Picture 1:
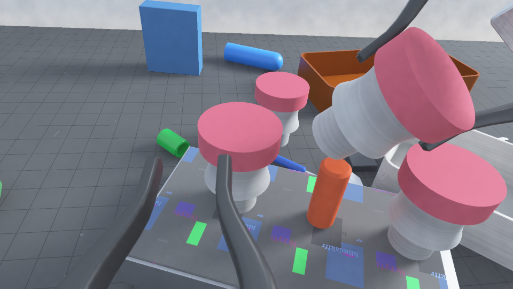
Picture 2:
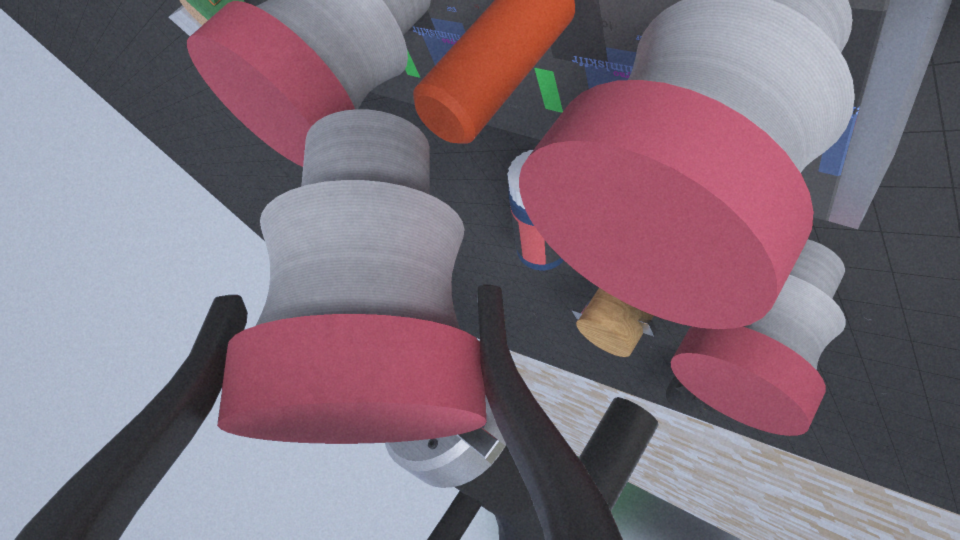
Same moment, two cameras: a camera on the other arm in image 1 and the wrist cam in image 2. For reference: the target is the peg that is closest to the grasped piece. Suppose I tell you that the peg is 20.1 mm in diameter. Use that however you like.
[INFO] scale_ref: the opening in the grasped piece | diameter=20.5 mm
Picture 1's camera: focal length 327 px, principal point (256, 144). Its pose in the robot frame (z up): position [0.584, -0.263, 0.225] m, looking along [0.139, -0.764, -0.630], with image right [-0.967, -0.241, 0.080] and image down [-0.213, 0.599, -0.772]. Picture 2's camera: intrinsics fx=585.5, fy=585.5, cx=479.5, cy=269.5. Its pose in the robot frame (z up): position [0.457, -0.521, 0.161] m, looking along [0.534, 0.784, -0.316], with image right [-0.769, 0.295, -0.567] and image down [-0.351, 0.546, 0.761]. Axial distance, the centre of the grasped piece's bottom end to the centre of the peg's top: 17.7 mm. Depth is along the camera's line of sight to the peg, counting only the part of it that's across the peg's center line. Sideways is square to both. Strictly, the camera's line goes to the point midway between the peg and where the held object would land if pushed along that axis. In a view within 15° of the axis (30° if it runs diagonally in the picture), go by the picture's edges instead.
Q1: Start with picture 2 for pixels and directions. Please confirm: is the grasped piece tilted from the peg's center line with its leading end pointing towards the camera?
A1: no
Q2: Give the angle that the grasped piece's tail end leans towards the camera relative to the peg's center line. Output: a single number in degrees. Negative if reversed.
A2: 20
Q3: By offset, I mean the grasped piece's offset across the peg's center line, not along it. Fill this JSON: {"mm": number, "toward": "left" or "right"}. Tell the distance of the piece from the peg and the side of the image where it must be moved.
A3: {"mm": 8.7, "toward": "right"}
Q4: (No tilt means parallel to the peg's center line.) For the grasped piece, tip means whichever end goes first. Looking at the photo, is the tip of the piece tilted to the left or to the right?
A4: To the left.
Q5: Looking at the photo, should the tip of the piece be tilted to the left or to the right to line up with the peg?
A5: To the right.
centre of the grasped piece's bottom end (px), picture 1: (330, 136)
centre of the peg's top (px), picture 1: (336, 165)
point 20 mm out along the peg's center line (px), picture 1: (344, 140)
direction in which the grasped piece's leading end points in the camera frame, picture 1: [-0.56, 0.38, 0.74]
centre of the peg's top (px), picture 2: (439, 120)
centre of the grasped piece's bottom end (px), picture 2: (368, 147)
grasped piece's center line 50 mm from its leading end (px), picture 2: (361, 337)
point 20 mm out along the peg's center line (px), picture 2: (392, 174)
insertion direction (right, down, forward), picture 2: [0.57, -0.76, 0.32]
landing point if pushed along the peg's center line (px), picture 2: (410, 101)
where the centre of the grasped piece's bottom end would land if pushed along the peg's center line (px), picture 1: (324, 158)
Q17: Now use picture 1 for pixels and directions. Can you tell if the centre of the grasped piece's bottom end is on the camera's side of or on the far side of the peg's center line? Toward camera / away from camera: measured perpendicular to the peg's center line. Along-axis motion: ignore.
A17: far side
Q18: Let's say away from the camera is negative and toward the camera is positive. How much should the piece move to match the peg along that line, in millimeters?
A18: +3.4 mm
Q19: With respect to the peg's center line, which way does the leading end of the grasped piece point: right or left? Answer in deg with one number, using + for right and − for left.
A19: -36
